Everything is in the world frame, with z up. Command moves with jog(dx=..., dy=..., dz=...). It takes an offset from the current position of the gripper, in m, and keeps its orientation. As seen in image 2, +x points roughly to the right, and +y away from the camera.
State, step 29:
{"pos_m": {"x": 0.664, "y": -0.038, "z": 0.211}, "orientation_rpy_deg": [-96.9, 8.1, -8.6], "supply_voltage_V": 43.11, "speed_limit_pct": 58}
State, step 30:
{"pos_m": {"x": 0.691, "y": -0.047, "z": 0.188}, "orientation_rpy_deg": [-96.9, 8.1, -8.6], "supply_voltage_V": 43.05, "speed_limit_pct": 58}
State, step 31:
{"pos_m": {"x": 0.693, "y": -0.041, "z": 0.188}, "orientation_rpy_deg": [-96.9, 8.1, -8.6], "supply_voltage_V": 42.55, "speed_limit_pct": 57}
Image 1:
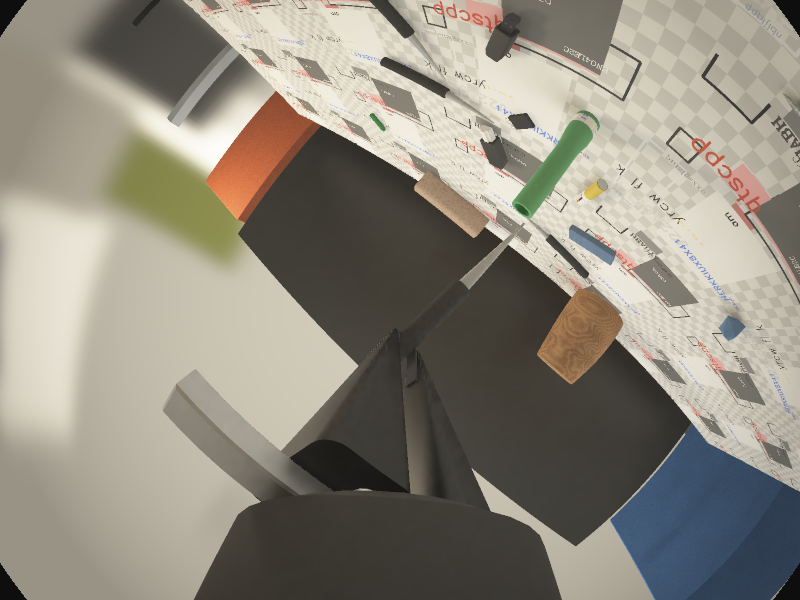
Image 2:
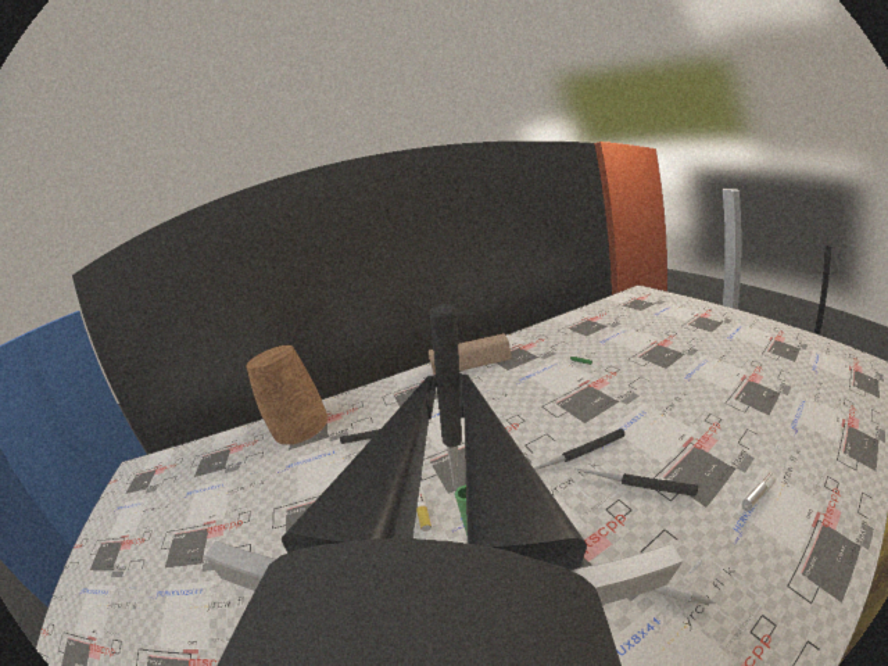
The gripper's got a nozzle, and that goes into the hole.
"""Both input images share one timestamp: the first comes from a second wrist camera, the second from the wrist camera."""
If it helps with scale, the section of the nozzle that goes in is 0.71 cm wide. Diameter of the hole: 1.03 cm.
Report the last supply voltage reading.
42.55 V

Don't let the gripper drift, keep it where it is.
jog(dx=0.000, dy=0.000, dz=0.000)
